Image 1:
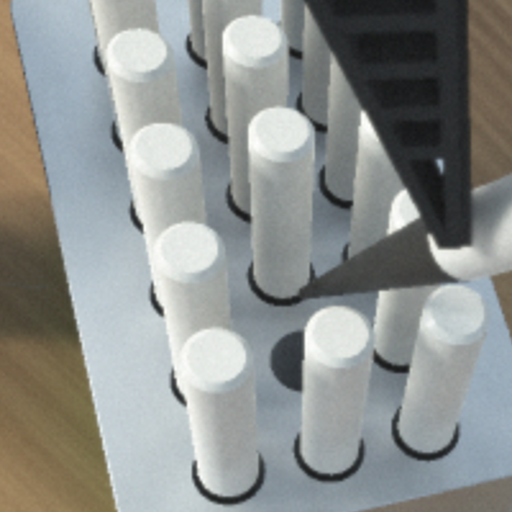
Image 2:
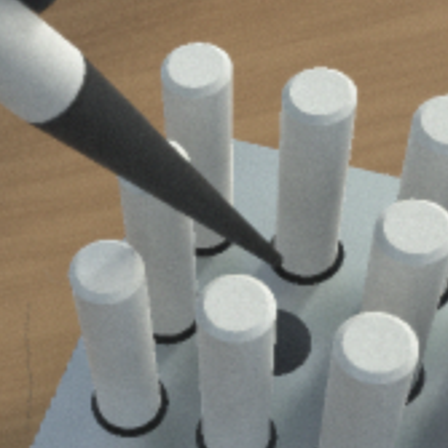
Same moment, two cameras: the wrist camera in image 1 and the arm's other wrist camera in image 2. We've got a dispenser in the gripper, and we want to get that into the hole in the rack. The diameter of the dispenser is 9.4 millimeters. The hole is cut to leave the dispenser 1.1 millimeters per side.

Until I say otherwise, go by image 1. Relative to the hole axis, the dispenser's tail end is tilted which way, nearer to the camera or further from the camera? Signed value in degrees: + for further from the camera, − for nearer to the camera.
-21

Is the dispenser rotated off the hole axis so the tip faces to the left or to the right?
Left

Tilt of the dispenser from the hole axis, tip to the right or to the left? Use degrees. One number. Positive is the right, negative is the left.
-20
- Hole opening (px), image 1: (305, 361)
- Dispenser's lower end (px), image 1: (303, 293)
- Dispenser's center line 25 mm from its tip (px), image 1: (369, 271)
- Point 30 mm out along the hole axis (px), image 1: (308, 268)
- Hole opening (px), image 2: (271, 341)
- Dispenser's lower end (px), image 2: (277, 261)
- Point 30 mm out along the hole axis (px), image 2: (277, 237)
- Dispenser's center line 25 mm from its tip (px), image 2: (181, 187)
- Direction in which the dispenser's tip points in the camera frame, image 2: [0.65, 0.33, 0.68]
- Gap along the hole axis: 23 mm
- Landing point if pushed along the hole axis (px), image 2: (273, 338)
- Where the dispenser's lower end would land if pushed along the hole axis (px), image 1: (301, 362)

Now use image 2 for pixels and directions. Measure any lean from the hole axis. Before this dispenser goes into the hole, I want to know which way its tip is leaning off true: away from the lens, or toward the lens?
Away from the lens
